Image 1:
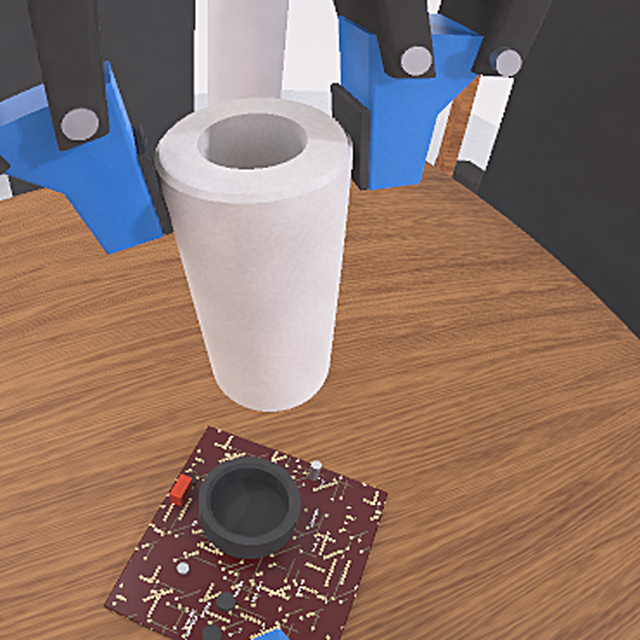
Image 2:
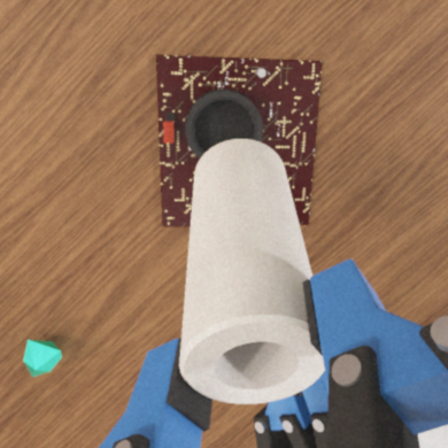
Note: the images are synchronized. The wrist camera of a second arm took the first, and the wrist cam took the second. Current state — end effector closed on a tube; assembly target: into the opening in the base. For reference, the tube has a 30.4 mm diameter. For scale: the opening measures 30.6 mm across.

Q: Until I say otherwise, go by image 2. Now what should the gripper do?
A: Tilt the tube's rear end 17 deg toward the top of the picture, pivoting on its tip. Shift the tube 0.19 cm to the left and 0.23 cm toward the top of the picture. Then push it straight in.
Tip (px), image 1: [270, 359]
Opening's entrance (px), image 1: [249, 498]
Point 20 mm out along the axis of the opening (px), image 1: [253, 469]
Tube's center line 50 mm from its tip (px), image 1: [259, 214]
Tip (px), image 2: [240, 179]
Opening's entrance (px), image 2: [224, 130]
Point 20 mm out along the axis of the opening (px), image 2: [226, 138]
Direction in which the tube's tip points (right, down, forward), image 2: [-0.08, -0.57, 0.82]
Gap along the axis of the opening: 7.48 cm
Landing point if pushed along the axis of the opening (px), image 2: [228, 135]
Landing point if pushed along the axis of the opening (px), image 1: [252, 505]
